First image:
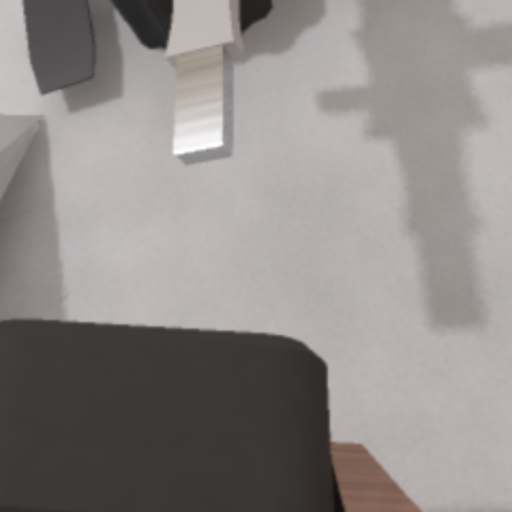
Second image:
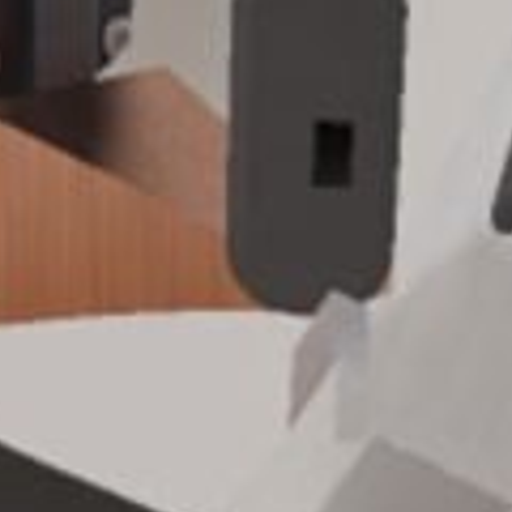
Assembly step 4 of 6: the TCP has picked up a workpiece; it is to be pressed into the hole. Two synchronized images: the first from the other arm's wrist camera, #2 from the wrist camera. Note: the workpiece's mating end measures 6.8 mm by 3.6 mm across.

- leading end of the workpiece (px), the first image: (203, 155)
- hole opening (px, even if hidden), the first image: (158, 351)
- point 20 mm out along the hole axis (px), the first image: (164, 196)
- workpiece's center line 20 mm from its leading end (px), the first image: (205, 30)
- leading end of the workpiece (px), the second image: (330, 327)
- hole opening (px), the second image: (332, 154)
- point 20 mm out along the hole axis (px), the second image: (330, 244)
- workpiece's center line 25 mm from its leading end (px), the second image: (326, 486)
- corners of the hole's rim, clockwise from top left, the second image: (314, 119), (354, 121), (351, 188), (311, 186)
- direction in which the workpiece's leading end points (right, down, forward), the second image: [0.04, -0.38, 0.92]
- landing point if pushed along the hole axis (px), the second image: (333, 199)
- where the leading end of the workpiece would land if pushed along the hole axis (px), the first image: (199, 354)

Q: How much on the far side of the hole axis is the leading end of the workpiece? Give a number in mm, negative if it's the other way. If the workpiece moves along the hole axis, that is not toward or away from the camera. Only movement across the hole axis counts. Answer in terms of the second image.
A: 4.8

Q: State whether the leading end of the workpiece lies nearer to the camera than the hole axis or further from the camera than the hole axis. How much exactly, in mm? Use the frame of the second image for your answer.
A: further, 4.8 mm

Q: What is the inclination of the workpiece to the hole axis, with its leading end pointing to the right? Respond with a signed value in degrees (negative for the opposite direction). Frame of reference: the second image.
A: 0

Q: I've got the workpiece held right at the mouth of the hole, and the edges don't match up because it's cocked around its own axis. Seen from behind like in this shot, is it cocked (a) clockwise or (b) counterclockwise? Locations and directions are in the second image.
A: a

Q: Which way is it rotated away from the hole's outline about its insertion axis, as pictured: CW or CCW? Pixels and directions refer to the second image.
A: CW

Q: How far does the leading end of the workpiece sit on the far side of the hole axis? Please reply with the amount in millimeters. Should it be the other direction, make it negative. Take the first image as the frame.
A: 0.5
